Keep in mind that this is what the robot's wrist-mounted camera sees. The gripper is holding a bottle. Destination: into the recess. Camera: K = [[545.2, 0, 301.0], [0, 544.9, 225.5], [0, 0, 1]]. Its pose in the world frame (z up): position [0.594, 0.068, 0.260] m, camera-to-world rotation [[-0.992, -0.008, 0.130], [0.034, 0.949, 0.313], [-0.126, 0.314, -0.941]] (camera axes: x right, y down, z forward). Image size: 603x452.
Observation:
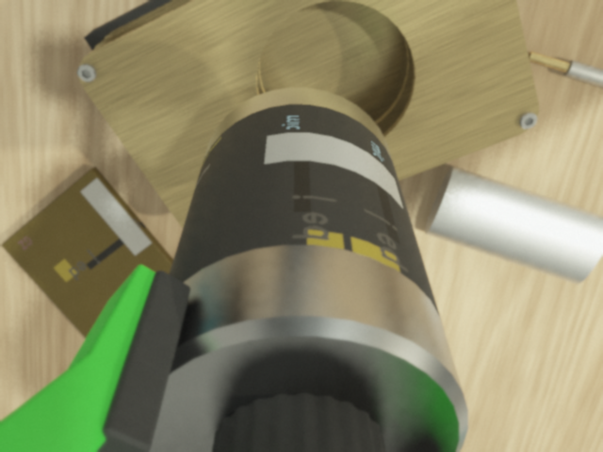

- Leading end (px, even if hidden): x=297, y=174
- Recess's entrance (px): x=335, y=84
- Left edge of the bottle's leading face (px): x=212, y=180
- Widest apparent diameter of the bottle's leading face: 173 px
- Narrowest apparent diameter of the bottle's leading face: 151 px
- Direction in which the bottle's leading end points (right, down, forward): [-0.01, -0.57, 0.82]
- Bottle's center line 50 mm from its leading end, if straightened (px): x=296, y=277
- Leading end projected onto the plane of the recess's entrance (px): x=298, y=110

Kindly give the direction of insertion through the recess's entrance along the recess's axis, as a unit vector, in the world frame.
[0.11, -0.28, -0.95]

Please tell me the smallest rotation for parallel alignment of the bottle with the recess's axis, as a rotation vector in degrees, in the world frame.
[0, 0, 0]

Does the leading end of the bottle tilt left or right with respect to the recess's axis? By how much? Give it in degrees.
0°

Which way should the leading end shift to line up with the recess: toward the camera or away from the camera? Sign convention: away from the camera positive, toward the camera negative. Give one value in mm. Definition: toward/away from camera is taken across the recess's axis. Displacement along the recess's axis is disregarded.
-9.5

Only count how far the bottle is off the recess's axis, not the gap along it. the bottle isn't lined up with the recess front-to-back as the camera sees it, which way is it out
back, away from the camera

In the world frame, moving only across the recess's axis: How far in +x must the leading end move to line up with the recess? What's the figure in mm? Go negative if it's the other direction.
-14.8

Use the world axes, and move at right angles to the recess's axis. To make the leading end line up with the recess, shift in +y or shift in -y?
-y
